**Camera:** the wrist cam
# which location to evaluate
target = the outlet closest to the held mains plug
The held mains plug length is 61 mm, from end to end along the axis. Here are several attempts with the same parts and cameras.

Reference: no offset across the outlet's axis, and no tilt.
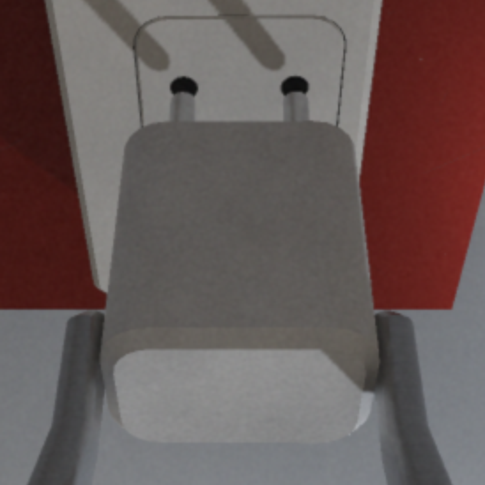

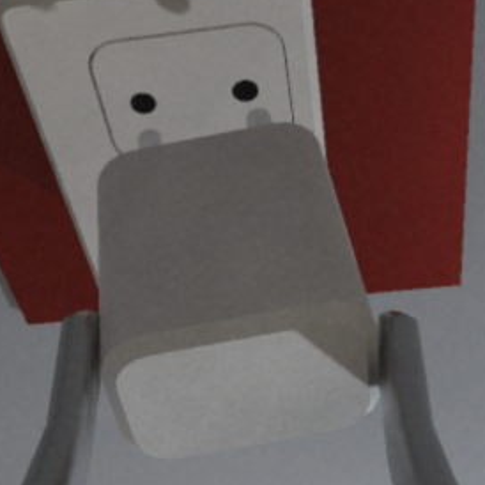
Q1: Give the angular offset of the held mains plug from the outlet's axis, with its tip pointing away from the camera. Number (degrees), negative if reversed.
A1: 6
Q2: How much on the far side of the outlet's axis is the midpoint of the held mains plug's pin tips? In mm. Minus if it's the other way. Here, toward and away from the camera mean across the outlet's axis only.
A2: -2.9
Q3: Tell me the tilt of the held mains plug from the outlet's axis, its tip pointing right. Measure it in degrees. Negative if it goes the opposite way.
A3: -6
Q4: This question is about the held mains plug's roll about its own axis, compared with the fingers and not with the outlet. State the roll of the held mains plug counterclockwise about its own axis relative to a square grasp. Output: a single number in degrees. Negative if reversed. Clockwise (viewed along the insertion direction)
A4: 8
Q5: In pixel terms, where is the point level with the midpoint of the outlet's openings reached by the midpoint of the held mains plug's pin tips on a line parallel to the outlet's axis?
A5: (205, 84)

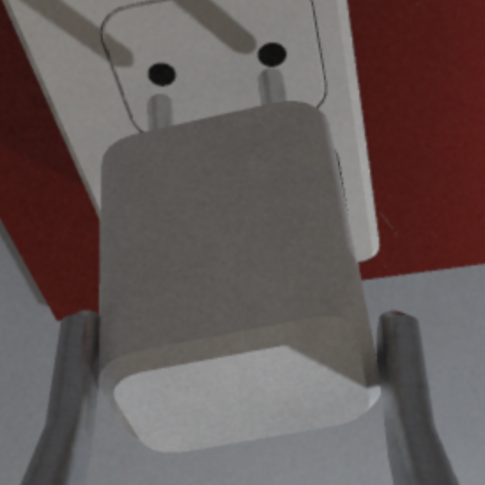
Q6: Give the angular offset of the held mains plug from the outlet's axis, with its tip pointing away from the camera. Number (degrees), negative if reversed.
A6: -2
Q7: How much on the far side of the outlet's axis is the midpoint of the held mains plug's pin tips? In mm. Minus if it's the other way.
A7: 2.1
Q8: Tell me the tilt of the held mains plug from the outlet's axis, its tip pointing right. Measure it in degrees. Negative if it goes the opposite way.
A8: -4
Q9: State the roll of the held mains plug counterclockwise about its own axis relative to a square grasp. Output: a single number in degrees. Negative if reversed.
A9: 12
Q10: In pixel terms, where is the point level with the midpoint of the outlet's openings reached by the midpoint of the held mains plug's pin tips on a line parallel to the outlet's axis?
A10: (214, 75)

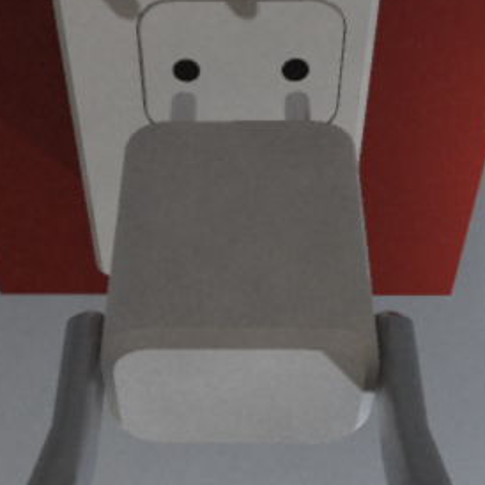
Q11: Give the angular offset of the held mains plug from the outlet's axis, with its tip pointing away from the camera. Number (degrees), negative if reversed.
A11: 0
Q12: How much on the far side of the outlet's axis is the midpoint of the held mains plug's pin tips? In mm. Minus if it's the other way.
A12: 0.2
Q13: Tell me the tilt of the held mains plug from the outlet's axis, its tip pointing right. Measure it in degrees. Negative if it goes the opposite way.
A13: 0
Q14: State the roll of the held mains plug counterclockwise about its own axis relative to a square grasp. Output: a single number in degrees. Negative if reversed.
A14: 0
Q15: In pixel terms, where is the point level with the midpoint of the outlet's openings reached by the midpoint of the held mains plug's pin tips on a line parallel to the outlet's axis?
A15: (240, 71)

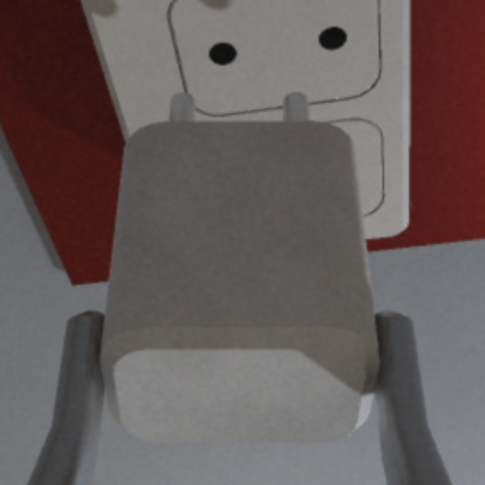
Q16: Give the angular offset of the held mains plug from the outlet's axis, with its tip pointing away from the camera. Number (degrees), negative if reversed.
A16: 4
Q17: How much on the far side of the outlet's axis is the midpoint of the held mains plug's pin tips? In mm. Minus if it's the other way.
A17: 3.2
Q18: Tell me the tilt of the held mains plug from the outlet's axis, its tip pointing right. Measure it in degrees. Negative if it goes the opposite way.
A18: 2
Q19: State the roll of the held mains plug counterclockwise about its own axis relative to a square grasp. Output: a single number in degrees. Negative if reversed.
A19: 0
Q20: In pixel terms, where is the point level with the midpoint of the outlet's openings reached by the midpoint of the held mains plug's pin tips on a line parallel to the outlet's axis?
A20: (237, 64)

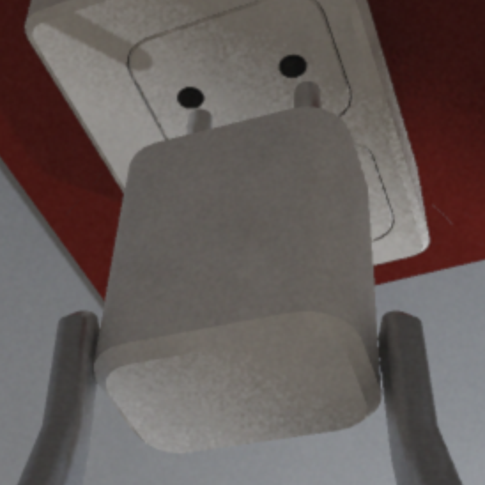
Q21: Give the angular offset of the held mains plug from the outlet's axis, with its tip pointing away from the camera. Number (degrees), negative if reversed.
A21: 1
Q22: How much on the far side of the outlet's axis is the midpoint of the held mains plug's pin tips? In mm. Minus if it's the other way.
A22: -0.6
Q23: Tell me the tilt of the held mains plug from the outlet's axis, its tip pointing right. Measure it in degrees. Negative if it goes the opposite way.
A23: 2
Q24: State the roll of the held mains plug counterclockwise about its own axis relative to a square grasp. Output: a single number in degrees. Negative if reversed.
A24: 19
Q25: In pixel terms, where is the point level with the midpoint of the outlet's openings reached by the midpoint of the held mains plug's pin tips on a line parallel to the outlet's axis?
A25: (252, 79)

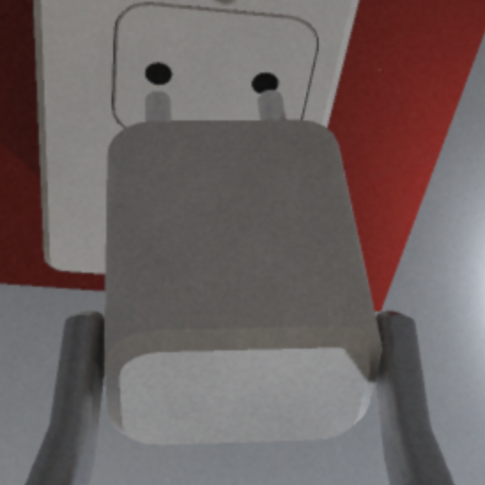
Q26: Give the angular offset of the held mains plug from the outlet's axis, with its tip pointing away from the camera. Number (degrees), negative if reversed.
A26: 0
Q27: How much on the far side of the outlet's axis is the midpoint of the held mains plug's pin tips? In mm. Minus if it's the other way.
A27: -2.8
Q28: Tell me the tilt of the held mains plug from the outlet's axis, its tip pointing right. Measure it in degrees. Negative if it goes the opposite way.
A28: -4
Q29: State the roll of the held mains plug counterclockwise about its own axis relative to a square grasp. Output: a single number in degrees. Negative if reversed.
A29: -3
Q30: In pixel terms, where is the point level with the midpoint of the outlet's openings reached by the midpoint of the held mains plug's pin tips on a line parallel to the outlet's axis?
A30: (214, 65)
